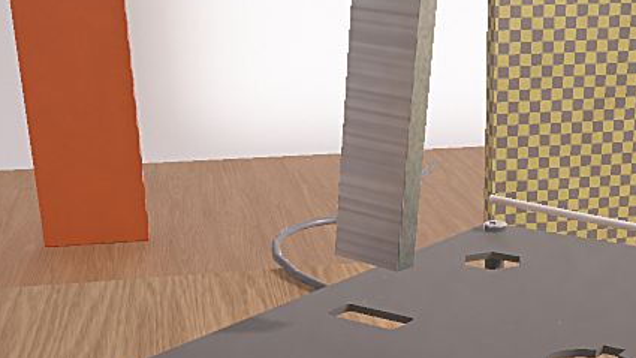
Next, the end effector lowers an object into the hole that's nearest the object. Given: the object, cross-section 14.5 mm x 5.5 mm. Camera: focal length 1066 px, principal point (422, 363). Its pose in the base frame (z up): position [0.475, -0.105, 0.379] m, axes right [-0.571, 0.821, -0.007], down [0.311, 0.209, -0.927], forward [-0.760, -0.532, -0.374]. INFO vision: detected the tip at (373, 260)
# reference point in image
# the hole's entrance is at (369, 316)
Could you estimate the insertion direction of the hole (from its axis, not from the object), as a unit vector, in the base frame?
[0.00, 0.00, -1.00]

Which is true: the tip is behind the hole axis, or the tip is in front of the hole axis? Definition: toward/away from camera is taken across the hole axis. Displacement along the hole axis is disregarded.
in front

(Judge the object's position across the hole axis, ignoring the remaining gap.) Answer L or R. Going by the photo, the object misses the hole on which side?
R

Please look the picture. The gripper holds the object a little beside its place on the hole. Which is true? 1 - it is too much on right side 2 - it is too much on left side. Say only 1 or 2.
1

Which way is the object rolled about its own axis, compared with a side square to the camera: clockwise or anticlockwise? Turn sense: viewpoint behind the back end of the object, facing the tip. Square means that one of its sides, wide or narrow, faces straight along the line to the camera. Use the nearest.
clockwise

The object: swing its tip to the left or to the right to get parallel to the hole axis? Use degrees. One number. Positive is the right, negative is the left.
6

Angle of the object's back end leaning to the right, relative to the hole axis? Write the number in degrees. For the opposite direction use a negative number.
6

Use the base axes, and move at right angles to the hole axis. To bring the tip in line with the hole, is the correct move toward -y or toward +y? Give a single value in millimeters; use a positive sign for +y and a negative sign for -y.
-2.2

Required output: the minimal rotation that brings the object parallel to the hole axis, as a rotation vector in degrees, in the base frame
[4, 4, 0]
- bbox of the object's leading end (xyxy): [334, 249, 413, 272]
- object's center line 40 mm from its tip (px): (390, 39)
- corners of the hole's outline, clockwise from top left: (324, 313), (348, 303), (416, 318), (392, 329)
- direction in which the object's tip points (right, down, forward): [-0.09, 0.93, 0.36]
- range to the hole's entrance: 20.7 cm
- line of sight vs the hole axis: 71°
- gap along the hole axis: 11.8 mm
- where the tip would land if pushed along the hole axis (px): (375, 320)
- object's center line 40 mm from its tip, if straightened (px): (368, 38)
